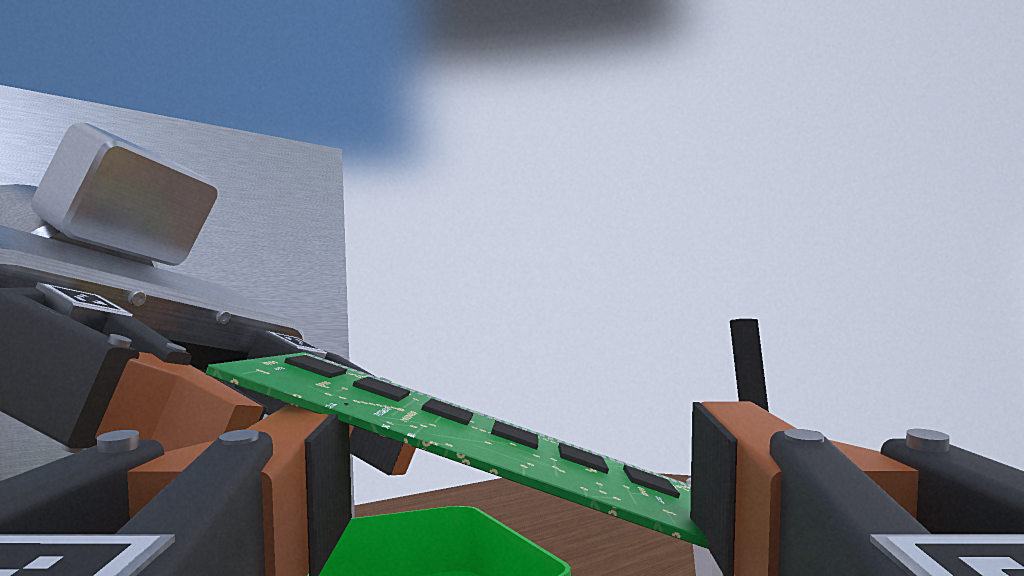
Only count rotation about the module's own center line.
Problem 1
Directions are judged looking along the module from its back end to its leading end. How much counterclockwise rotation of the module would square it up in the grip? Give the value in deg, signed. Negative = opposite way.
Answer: 18.8
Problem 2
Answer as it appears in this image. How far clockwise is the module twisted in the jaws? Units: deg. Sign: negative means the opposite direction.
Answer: 18.8
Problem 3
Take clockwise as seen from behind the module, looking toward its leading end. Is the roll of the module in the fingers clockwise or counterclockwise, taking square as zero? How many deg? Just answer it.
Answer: clockwise, 18.8°
